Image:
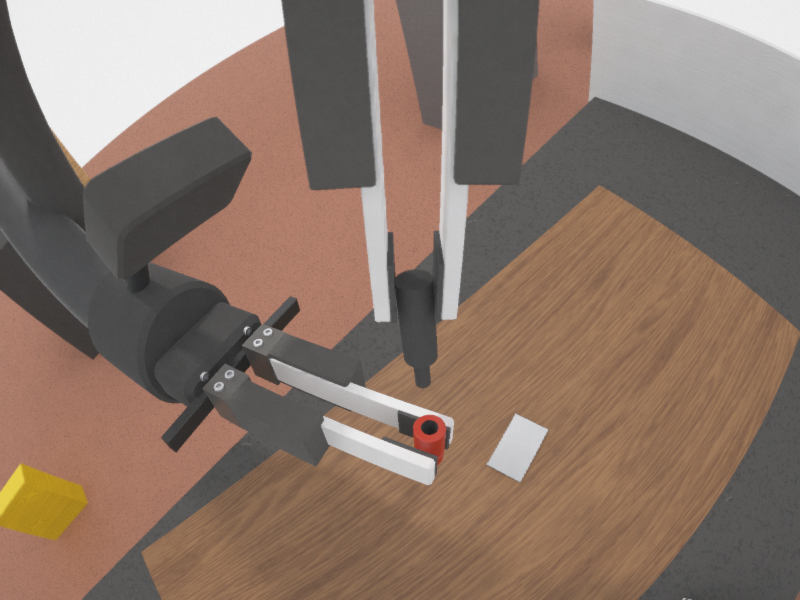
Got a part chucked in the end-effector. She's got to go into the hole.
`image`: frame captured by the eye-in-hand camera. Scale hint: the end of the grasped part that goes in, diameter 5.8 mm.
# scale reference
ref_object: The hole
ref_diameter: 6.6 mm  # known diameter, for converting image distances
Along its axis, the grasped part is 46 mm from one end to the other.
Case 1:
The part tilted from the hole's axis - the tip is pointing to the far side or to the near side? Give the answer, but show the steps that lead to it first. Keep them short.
If it were straight, the part would be seen about 38° from end-on
It's seen about 43° from end-on
Its back end leans 43 - 38 = 5° to the far side, so its tip points to the near side
Answer: Near side

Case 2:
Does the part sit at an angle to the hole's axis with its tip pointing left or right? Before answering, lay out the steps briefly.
Tip at [423, 382]
30 mm back along its center line: [417, 320]
If it were straight, that would be at [422, 325]
The difference has a component of 4.9 px left
At about 3.1 px/mm, that's 4.9 / 3.1 = 1.6 mm
Its back end leans asin(1.6 / 30) = 3° that way, so its tip points right
Answer: Right

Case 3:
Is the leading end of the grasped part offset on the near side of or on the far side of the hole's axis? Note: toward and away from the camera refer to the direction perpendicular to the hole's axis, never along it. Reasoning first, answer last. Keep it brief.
Tip at [423, 382], hole at [429, 427]
Gap along the axis ≈ 9.6 mm
Pushed straight in, it lands at [423, 397]
Its miss has a component of 29.7 px to the far side
Scale that way ≈ 2.16 px/mm
Offset = 29.7 / 2.16 = 13.7 mm
Answer: Far side

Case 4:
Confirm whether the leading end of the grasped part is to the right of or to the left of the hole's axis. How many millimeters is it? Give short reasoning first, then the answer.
Tip at [423, 382], hole at [429, 427]
Gap along the axis ≈ 9.6 mm
Pushed straight in, it lands at [423, 397]
Its miss has a component of 6.2 px left
Scale that way ≈ 2.63 px/mm
Offset = 6.2 / 2.63 = 2.4 mm
Answer: 2.4 mm left
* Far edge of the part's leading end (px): [423, 377]
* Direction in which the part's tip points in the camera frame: [0.10, 0.81, 0.57]
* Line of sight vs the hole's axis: 31°
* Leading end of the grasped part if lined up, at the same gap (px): [429, 413]
